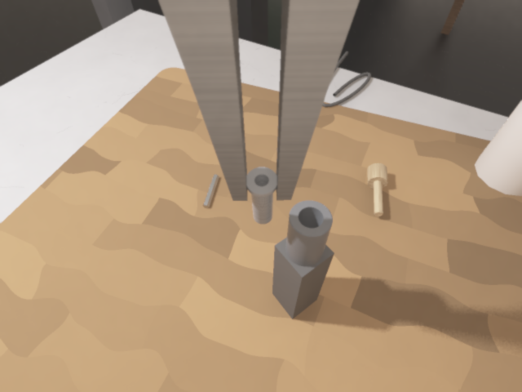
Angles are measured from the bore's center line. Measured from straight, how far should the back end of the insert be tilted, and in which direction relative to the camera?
8°, away from the camera

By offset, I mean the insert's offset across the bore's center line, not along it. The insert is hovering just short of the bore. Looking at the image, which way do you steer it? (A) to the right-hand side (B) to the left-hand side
A

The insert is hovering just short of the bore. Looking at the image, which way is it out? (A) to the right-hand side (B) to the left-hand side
B
